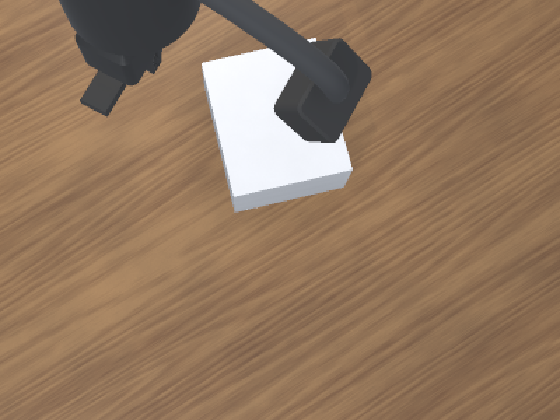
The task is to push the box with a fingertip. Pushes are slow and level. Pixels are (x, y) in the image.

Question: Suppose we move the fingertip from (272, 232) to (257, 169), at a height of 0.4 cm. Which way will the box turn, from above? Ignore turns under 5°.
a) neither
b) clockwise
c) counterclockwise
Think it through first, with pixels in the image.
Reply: In the image, it goes mostly up.
The center of mass is at (274, 126). Projected to the push's height, it's at (273, 135).
The push's line passes left of the center of mass.
Pushing up, left of the center of mass, turns it clockwise.
Answer: b
